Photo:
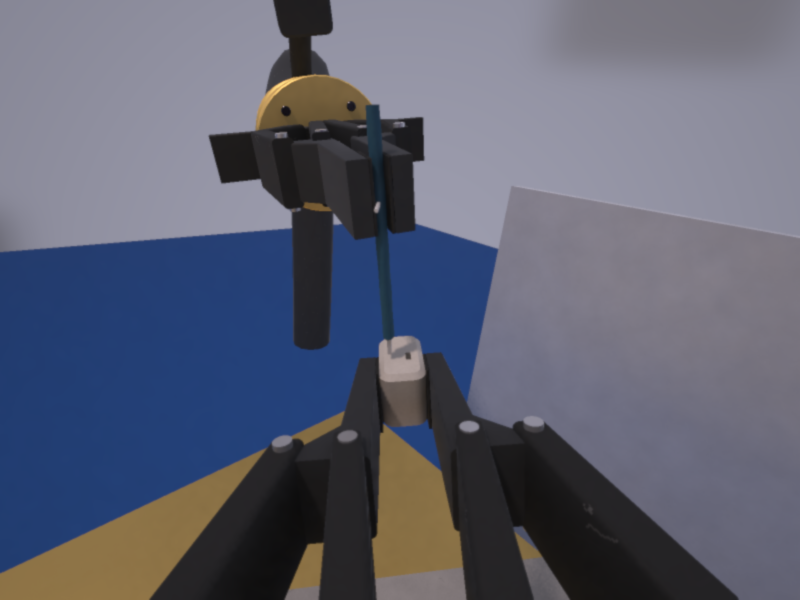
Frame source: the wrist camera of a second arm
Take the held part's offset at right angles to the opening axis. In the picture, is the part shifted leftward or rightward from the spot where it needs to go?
It's shifted leftward.
